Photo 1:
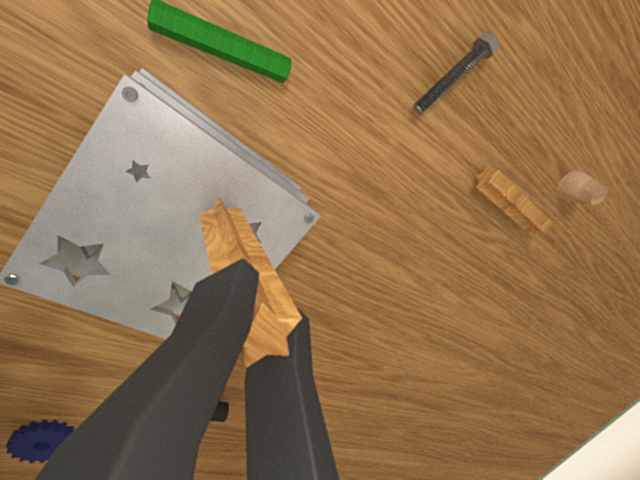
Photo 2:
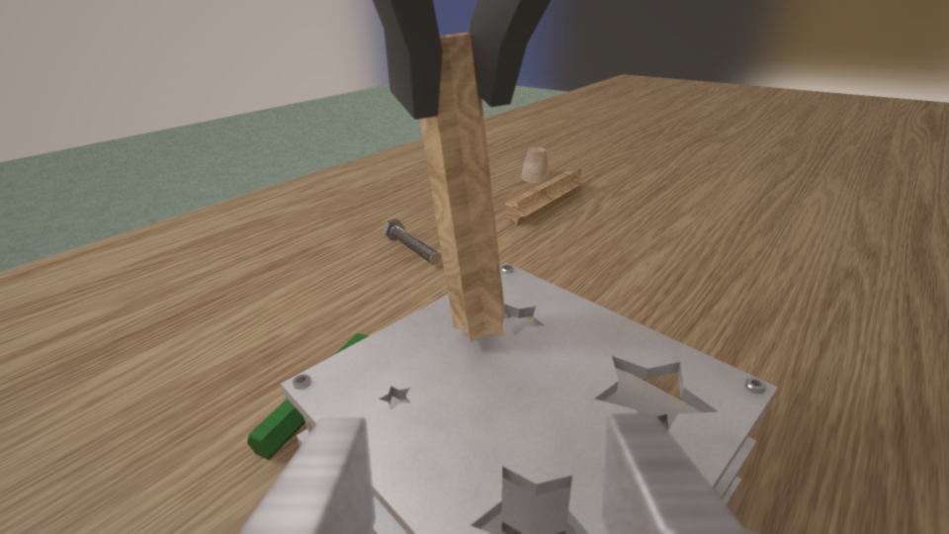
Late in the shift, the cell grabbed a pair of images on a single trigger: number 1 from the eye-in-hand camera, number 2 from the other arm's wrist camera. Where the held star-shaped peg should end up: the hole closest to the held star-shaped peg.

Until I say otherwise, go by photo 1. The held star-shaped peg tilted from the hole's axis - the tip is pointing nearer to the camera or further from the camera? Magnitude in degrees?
Further, 6°
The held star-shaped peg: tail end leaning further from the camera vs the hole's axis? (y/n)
No
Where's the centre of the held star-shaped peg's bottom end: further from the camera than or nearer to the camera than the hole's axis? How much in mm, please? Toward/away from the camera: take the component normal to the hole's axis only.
Nearer, 15 mm
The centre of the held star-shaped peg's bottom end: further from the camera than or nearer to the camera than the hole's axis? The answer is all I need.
Nearer
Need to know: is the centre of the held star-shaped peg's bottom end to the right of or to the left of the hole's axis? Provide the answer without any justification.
Left
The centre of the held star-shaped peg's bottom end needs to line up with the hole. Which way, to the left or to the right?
Right
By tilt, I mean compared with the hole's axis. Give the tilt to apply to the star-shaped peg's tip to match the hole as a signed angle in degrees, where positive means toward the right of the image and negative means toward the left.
+5°
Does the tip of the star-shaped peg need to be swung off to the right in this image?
Yes.
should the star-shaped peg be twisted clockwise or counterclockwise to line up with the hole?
counterclockwise
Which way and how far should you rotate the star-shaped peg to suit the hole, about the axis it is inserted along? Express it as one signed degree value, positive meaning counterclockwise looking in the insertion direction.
+14°
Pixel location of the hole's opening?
(244, 233)
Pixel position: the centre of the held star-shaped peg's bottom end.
(220, 216)
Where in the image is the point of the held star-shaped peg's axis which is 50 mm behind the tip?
(234, 254)
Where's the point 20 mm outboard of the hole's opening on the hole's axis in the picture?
(248, 251)
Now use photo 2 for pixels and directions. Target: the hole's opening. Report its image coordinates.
(517, 317)
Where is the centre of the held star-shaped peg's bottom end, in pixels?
(482, 328)
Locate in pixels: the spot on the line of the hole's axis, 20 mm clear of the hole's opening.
(518, 277)
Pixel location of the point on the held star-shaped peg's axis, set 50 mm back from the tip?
(465, 208)
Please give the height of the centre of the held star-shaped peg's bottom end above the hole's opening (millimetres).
3 mm
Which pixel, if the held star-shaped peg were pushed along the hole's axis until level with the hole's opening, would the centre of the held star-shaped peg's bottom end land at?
(482, 334)
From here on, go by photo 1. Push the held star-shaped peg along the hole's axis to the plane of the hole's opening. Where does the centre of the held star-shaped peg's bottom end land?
(220, 213)
